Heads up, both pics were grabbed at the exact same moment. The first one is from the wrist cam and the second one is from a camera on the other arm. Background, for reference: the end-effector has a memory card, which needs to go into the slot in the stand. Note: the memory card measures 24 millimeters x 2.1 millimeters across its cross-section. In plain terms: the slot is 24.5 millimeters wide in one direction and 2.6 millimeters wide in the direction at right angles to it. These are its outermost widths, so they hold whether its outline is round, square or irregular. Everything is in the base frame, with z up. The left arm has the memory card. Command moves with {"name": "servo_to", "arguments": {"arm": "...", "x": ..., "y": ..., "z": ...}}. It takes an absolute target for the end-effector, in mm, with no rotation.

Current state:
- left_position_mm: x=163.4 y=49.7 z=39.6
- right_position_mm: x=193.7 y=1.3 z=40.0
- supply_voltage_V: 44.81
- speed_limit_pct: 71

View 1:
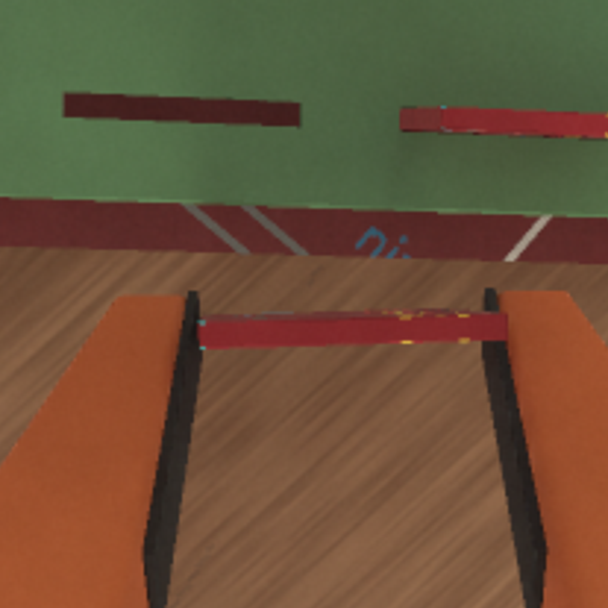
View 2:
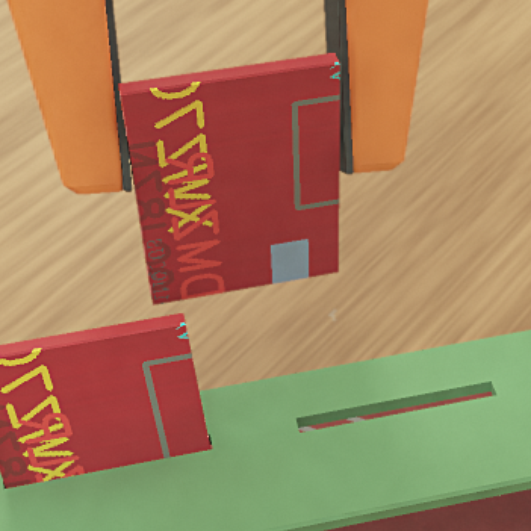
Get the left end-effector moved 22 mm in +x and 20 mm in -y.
{"name": "servo_to", "arguments": {"arm": "left", "x": 185.4, "y": 29.7, "z": 39.6}}
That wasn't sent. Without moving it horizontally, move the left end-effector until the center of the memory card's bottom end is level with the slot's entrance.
{"name": "servo_to", "arguments": {"arm": "left", "x": 163.4, "y": 49.7, "z": 33.5}}
